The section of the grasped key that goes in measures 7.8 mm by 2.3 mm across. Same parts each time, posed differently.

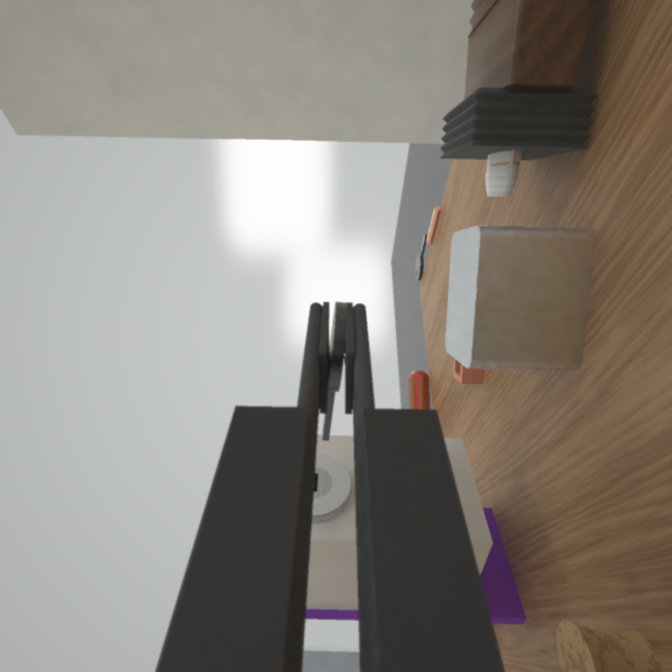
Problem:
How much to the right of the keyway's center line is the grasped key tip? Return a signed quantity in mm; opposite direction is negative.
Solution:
4.1
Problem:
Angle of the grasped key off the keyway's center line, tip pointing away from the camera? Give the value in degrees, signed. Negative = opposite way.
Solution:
-1
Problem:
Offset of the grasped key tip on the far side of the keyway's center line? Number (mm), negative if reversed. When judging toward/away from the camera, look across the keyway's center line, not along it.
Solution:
-0.3
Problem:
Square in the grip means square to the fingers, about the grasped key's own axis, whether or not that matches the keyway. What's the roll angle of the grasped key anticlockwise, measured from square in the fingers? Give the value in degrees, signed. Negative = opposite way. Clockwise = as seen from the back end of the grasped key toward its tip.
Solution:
0
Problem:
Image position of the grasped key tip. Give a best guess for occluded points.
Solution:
(325, 438)
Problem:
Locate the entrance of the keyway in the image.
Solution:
(314, 482)
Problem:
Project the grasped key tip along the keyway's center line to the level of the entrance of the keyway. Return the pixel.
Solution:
(325, 482)

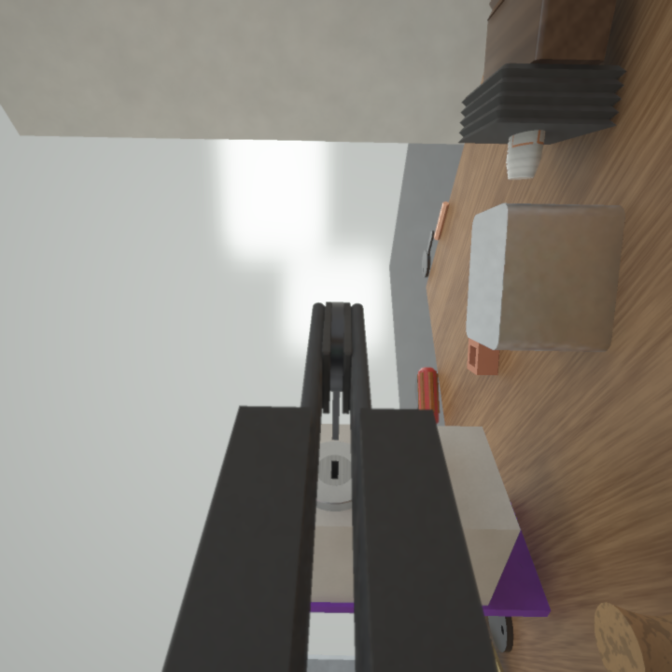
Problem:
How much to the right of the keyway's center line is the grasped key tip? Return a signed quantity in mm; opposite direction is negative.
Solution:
0.0
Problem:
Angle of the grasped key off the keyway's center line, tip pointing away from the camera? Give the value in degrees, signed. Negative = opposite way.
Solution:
0
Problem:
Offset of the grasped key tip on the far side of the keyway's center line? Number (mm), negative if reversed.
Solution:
0.0
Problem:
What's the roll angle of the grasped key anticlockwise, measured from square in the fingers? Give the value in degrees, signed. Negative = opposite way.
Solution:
0
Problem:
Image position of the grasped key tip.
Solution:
(335, 437)
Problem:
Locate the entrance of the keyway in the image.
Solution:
(334, 469)
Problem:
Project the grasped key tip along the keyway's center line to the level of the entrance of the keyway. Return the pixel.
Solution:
(334, 469)

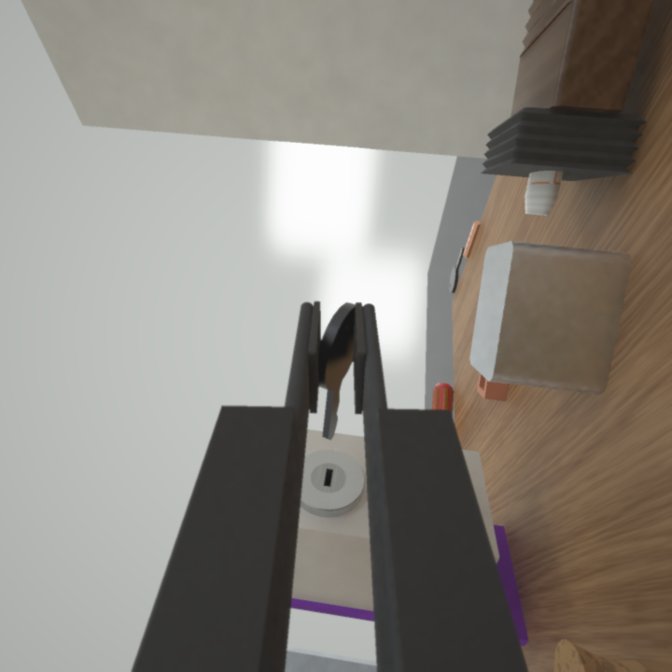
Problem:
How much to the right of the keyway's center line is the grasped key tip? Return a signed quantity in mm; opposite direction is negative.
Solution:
-0.6
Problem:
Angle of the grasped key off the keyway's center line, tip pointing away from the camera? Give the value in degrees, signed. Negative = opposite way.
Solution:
0
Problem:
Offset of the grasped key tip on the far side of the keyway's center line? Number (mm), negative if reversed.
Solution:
-3.5
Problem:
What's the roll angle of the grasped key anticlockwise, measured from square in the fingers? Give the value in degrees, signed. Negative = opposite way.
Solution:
-25
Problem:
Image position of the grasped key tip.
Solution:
(329, 436)
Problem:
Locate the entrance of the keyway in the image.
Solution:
(328, 477)
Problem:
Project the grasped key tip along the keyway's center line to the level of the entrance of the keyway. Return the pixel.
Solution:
(326, 485)

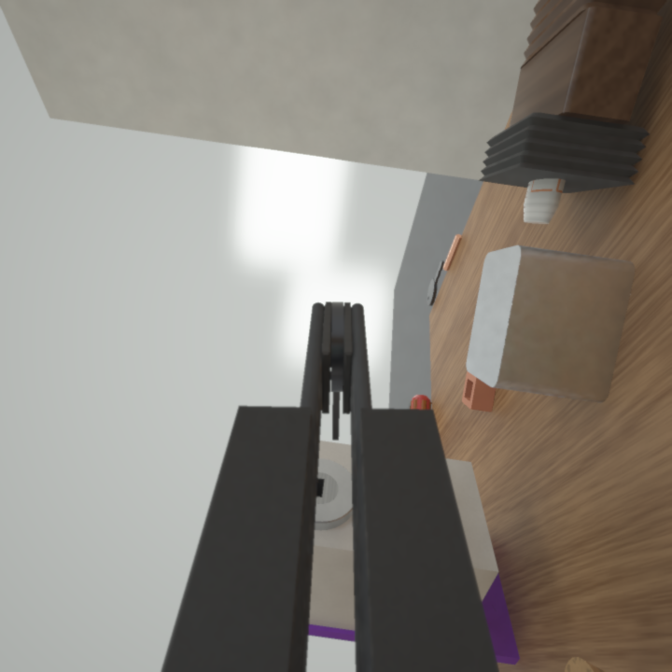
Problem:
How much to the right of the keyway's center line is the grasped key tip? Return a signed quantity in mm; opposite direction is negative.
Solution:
2.7
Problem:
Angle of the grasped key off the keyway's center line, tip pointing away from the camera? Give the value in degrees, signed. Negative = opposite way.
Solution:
2
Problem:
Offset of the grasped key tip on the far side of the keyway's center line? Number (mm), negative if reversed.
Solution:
3.8
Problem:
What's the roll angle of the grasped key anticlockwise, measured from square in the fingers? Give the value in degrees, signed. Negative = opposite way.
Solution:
1
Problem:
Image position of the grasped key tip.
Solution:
(335, 437)
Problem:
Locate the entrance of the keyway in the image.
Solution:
(319, 487)
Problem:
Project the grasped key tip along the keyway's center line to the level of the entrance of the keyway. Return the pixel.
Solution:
(328, 480)

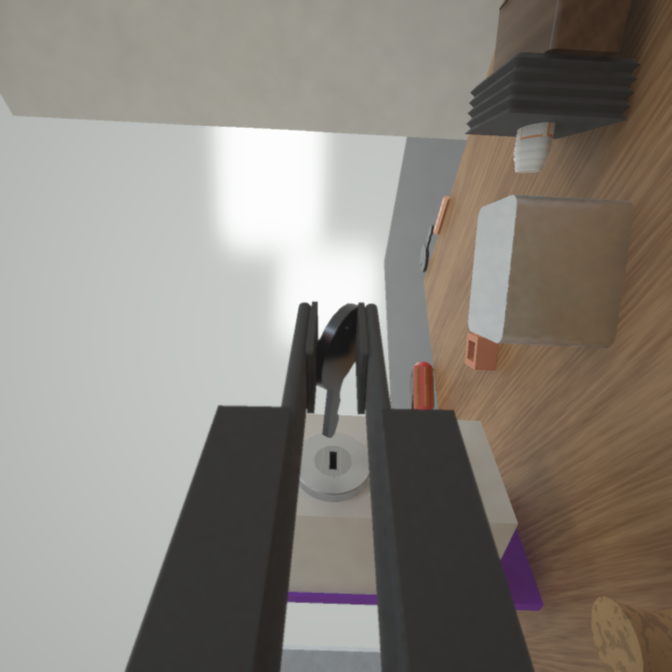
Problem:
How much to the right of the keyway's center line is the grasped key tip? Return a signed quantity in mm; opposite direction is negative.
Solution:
-1.6
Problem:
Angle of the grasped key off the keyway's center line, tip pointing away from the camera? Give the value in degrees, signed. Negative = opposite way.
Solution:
1
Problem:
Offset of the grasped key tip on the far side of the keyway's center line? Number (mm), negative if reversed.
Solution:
0.4
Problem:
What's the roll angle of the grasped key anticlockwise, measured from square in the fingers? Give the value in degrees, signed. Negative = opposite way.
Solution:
-30
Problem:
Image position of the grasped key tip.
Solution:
(330, 434)
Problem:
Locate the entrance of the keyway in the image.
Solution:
(333, 460)
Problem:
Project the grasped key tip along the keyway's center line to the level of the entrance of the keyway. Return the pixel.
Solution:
(328, 459)

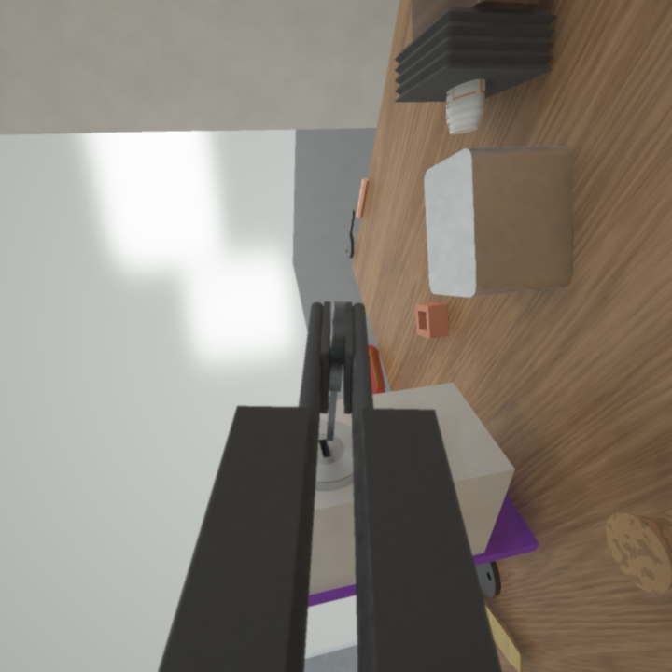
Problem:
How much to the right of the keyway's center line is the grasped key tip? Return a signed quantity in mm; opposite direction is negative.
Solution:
1.6
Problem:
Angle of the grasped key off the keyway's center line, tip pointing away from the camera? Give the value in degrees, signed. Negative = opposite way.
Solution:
-1
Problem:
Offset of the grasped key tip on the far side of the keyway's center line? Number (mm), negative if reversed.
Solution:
1.7
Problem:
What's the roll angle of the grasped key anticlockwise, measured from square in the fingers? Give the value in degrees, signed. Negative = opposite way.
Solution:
0
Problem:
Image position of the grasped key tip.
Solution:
(329, 438)
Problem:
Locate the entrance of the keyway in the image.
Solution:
(324, 448)
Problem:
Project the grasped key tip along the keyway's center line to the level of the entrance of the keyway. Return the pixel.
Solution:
(329, 444)

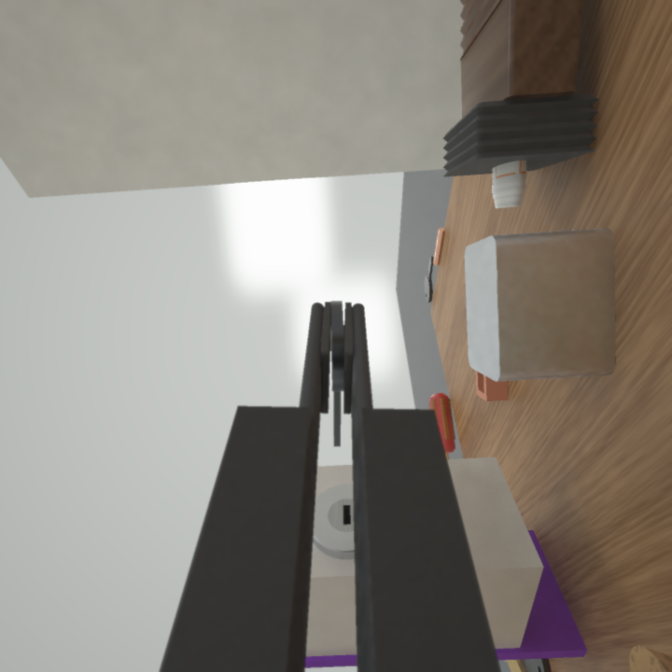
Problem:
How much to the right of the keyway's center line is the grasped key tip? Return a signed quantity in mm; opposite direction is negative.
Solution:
-1.3
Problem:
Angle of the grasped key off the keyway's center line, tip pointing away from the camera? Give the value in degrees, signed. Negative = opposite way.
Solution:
-1
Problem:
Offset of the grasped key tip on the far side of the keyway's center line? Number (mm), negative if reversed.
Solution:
5.9
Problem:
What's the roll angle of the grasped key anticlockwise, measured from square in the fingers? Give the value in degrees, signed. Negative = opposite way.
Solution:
2
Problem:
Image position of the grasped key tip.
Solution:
(336, 444)
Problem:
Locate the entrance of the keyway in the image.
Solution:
(346, 514)
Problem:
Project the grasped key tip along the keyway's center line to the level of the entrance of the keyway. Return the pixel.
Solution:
(342, 501)

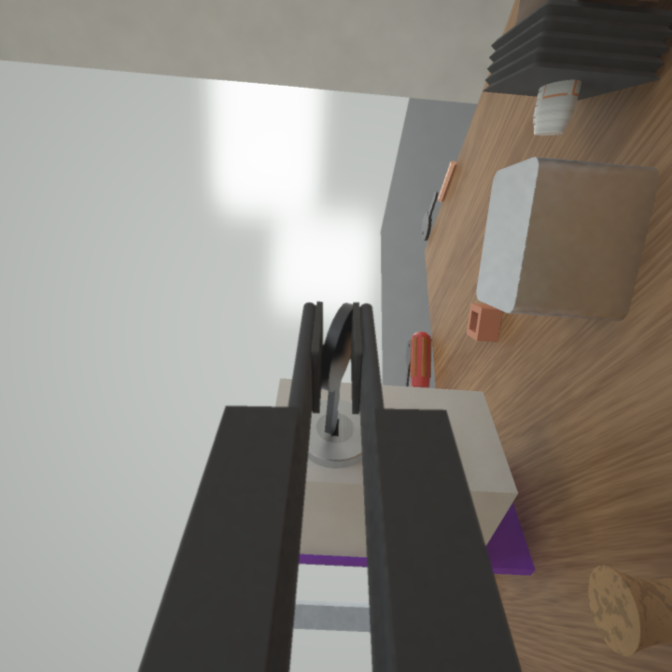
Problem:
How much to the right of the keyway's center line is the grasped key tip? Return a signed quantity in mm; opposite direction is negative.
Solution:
-1.4
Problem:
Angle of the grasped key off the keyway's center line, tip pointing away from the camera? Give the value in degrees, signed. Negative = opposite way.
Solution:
0
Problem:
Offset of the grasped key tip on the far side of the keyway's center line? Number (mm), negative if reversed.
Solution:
-3.2
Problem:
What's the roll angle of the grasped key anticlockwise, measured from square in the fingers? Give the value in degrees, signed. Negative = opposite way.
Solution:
-19
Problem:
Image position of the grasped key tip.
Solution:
(330, 430)
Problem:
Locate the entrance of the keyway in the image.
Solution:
(335, 427)
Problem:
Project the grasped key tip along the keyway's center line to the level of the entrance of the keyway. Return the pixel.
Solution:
(330, 433)
